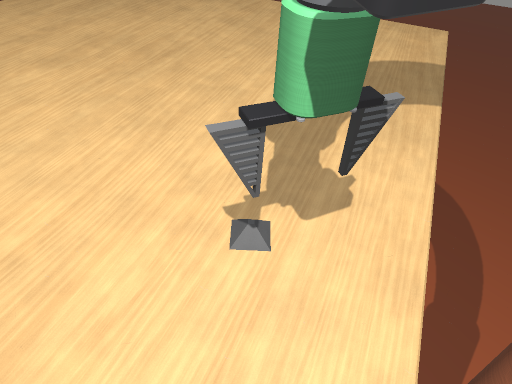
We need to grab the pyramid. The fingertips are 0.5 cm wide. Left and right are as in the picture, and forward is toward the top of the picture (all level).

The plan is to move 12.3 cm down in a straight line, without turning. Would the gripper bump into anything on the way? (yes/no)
yes
